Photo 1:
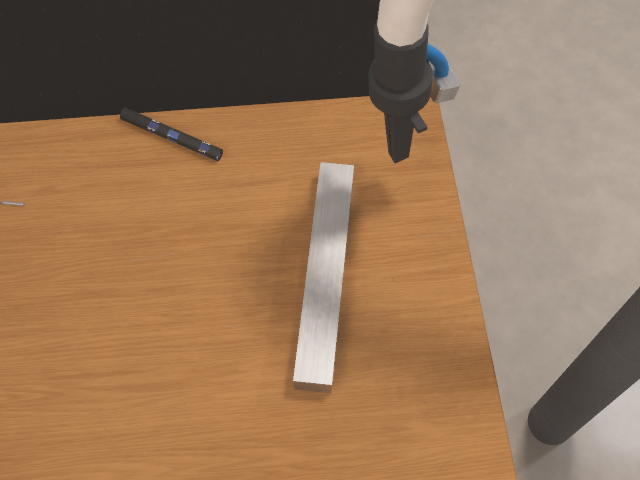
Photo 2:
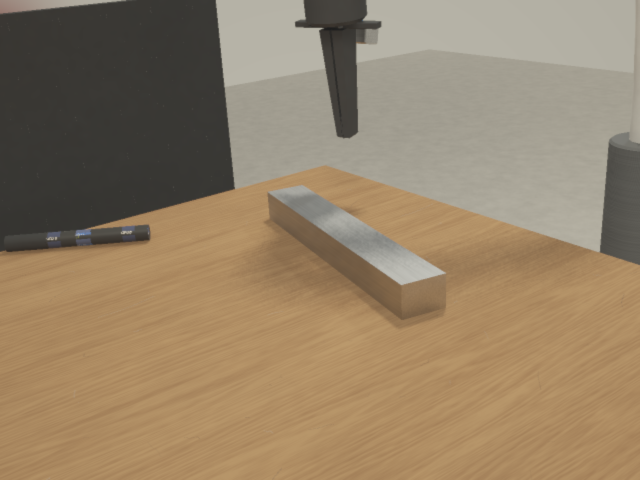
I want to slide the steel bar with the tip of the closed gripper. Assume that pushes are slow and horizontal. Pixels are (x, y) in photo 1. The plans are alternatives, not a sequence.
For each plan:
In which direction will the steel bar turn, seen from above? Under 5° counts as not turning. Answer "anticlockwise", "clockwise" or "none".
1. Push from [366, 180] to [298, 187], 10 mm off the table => anticlockwise
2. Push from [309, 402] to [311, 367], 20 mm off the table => none
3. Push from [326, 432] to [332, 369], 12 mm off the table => none
